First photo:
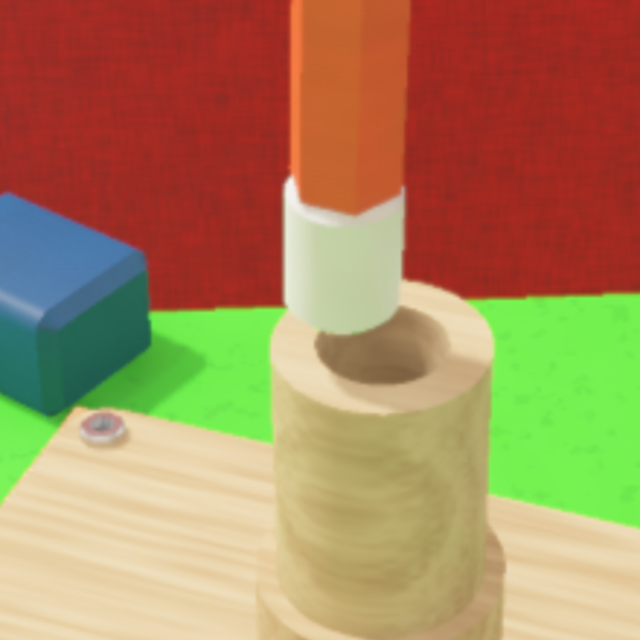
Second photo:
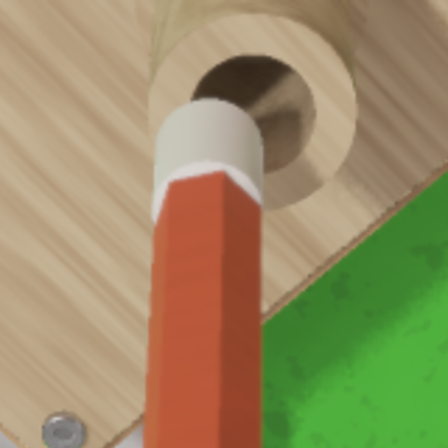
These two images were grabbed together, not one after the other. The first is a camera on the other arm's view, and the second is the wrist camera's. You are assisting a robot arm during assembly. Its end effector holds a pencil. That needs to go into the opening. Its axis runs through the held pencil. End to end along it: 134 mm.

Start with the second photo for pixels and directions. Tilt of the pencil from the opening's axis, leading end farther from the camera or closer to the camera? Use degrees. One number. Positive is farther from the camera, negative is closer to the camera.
-3
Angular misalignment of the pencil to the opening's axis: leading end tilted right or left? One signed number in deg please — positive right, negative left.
0
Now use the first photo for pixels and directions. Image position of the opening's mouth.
[382, 343]
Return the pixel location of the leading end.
[342, 304]
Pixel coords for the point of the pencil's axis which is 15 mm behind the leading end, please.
[346, 166]
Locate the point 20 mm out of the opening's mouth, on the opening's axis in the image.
[383, 156]
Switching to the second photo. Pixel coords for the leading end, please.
[209, 143]
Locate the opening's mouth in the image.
[252, 115]
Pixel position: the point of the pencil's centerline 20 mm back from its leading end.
[206, 255]
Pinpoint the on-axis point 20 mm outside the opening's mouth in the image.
[252, 212]
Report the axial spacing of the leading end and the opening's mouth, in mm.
5.8
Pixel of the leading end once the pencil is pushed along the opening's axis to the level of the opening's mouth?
[209, 116]
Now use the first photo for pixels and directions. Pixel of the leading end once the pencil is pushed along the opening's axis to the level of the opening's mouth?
[342, 356]
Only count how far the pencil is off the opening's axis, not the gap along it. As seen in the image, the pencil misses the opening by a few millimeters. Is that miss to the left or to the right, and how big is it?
To the left, 3.6 mm
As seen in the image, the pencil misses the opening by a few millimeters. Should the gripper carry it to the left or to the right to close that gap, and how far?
To the right, 3.6 mm
